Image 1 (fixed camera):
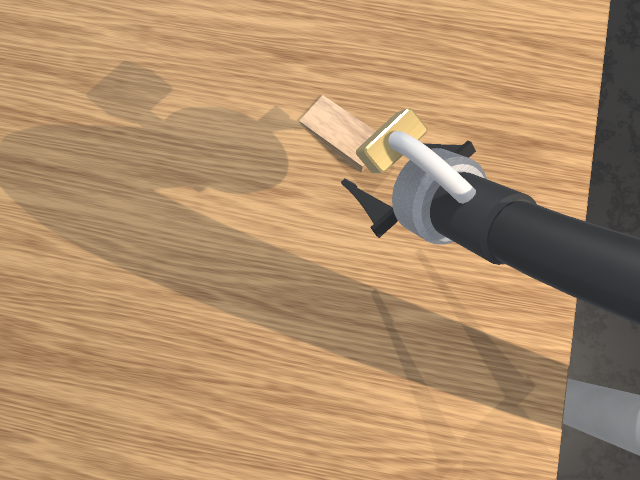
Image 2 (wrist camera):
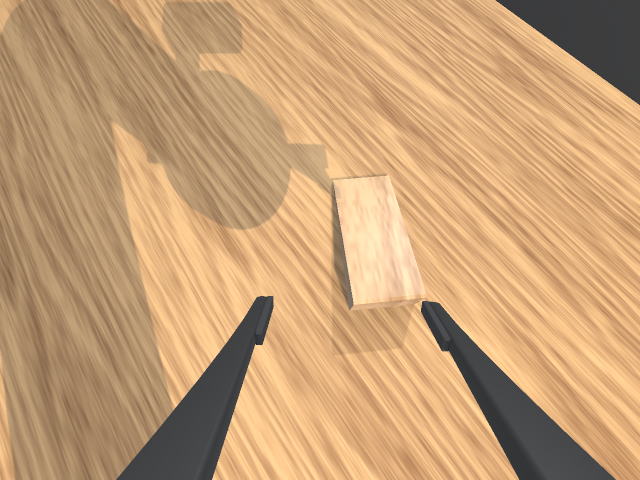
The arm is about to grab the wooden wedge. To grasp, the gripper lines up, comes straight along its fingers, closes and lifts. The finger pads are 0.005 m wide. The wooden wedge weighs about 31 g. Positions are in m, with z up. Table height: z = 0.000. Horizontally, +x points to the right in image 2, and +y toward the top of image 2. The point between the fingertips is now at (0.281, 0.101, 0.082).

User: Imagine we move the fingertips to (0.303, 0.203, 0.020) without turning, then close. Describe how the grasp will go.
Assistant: The fingers miss it, and close on air.

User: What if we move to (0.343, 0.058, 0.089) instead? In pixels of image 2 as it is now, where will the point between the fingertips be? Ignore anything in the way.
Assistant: (563, 448)

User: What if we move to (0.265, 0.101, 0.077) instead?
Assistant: (303, 305)

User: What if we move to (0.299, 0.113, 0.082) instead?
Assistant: (392, 270)

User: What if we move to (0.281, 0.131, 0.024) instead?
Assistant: (336, 266)
